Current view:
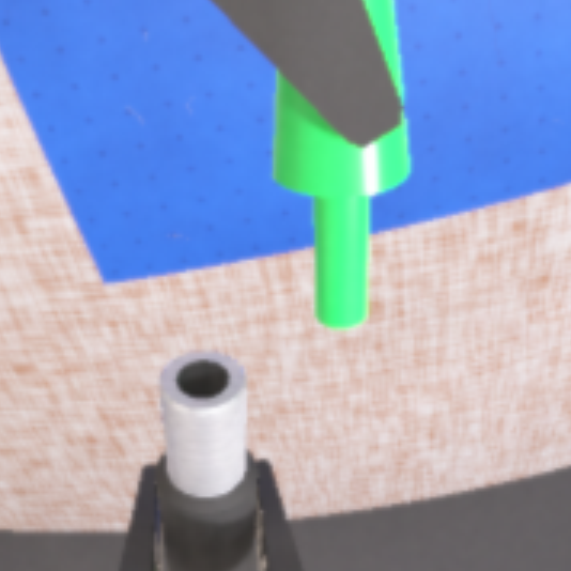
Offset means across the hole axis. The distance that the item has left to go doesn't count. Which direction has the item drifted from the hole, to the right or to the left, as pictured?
It has drifted to the right.
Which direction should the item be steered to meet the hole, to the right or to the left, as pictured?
It should be steered to the left.
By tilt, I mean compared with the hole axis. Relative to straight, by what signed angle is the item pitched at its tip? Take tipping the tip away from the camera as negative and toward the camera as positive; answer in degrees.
+11.8°
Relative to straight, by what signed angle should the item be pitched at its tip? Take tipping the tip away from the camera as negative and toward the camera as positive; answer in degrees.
-11.8°
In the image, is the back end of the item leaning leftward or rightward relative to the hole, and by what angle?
Leftward, 3.3°
